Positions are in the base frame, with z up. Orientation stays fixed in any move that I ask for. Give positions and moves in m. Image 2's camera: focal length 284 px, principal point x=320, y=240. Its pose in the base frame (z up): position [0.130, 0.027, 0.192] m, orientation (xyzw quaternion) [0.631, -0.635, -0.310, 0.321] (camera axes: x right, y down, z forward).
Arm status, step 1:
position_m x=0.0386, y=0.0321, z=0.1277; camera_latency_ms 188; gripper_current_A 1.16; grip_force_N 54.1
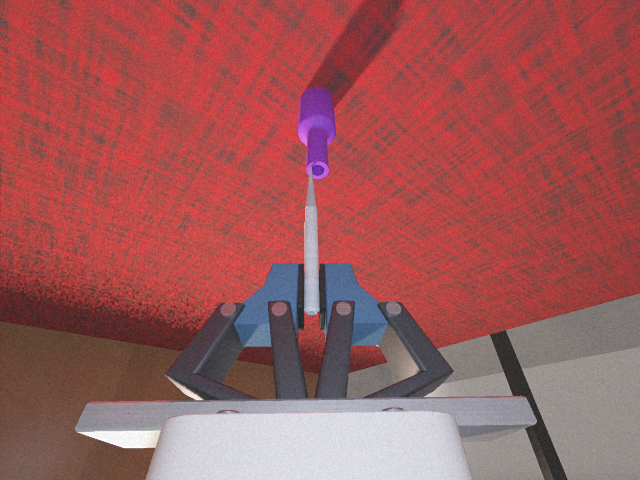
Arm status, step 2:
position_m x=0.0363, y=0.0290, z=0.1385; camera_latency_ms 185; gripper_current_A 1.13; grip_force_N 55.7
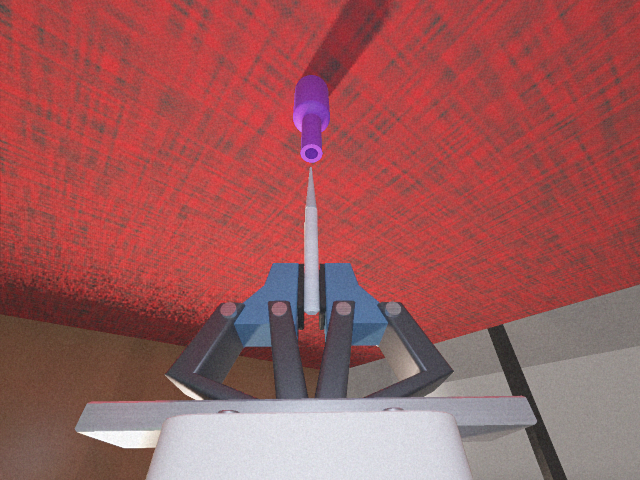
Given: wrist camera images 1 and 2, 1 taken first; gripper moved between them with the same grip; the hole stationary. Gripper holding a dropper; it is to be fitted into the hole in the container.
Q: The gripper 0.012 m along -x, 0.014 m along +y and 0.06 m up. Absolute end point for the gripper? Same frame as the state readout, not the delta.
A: x=0.0243, y=0.0430, z=0.1985
